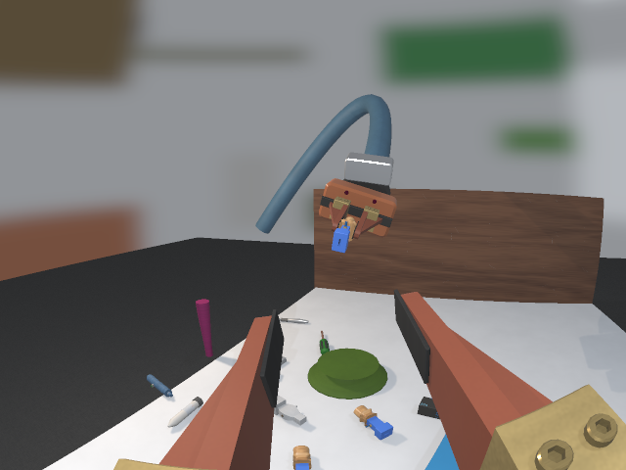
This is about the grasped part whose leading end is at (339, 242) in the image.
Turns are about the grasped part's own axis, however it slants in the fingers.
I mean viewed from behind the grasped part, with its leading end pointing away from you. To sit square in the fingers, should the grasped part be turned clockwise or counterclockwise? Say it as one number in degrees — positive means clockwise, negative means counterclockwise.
-7
